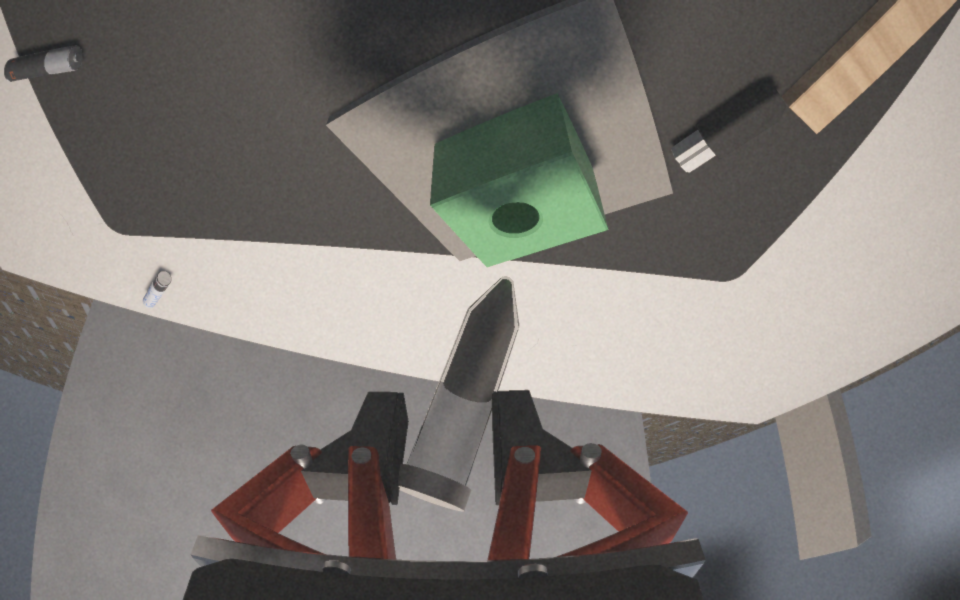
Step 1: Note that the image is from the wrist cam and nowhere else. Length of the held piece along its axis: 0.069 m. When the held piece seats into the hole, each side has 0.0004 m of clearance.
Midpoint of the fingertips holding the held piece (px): (448, 406)
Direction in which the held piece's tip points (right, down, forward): [0.31, -0.80, 0.51]
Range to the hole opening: 16.4 cm
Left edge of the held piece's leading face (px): (500, 278)

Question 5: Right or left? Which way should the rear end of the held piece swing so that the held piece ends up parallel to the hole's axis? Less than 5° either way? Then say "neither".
Right
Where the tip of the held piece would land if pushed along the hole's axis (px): (502, 212)
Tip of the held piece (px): (507, 280)
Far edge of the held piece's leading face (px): (507, 283)
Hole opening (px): (515, 220)

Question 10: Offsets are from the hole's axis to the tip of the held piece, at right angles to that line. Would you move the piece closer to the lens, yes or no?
No

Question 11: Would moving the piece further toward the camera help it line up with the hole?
No
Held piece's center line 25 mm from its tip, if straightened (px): (511, 353)
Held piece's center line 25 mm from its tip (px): (482, 349)

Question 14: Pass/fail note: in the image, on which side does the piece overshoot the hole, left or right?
Left

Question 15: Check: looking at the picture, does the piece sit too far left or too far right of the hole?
Too far left

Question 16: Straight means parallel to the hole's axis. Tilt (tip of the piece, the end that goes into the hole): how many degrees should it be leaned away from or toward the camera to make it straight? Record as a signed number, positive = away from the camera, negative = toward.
-2°

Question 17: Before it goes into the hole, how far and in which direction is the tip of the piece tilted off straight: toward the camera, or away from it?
2° away from the camera
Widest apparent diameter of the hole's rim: 48 px
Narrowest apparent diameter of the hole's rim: 31 px
